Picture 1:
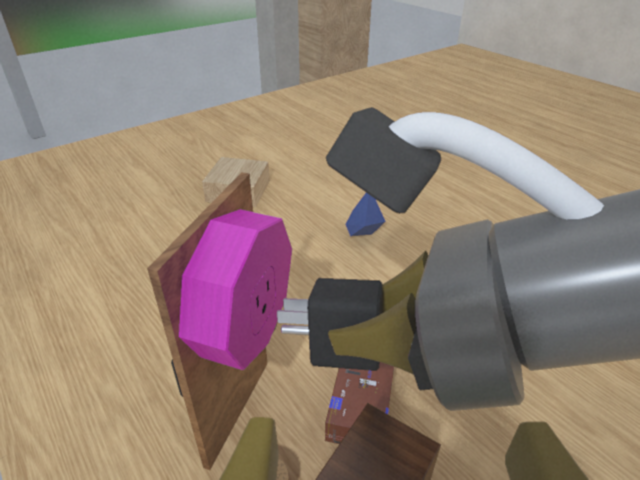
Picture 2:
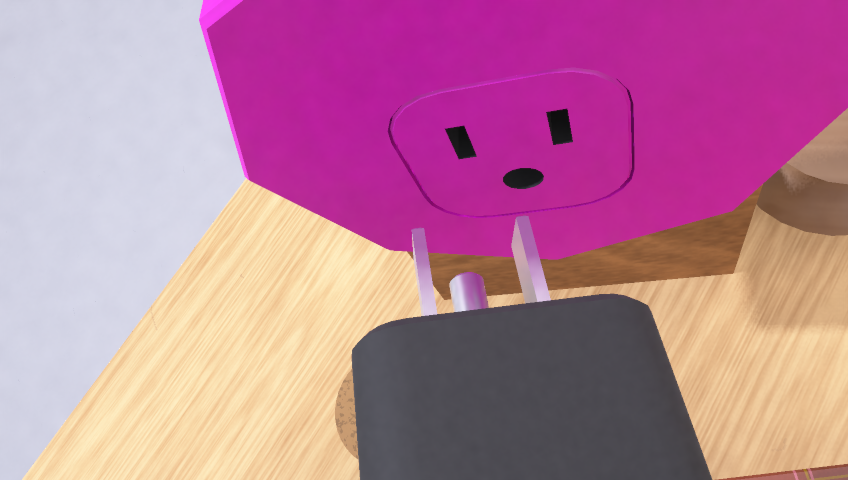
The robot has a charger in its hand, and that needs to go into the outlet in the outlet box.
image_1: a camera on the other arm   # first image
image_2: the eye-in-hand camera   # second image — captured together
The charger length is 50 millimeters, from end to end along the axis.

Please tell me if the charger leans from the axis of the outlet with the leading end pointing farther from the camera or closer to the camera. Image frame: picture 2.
Farther
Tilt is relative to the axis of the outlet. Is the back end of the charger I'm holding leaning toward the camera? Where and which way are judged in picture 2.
Yes.
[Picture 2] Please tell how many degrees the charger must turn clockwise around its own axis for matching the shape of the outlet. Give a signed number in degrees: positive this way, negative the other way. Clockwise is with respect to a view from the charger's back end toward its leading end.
-16
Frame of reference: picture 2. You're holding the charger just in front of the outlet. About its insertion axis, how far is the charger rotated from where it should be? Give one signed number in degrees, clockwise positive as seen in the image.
+16°
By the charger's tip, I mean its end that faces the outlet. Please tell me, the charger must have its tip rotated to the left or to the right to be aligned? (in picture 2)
To the right.
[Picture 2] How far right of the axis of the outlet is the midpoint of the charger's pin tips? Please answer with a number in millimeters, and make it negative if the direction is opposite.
-6.9
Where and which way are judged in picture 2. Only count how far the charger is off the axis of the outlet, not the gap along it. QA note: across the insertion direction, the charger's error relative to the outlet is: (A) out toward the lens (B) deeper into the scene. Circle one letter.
B
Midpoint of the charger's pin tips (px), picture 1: (281, 319)
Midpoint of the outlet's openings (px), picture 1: (263, 300)
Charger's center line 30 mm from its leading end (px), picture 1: (339, 322)
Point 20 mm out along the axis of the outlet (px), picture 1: (299, 309)
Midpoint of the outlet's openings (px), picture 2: (516, 156)
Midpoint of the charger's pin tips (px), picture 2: (467, 256)
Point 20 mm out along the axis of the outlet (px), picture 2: (524, 296)
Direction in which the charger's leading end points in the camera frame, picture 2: [-0.13, -0.82, 0.55]
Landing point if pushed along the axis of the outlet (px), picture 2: (465, 171)
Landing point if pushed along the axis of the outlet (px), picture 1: (257, 312)
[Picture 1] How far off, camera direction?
3.5 mm too close to the camera.
